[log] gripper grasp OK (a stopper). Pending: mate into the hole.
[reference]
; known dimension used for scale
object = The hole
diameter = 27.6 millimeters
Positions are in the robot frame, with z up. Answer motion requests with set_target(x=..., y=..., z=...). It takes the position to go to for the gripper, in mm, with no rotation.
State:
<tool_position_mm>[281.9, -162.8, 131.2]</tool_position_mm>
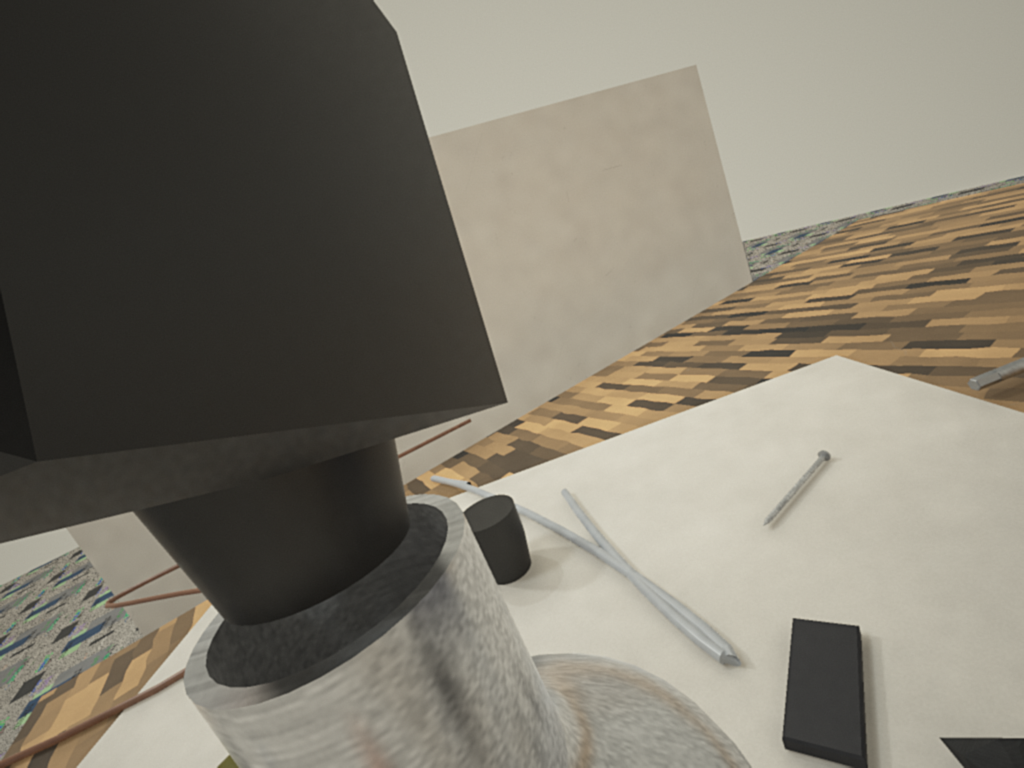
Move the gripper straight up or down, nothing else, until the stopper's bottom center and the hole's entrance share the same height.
set_target(x=281.9, y=-162.8, z=129.2)
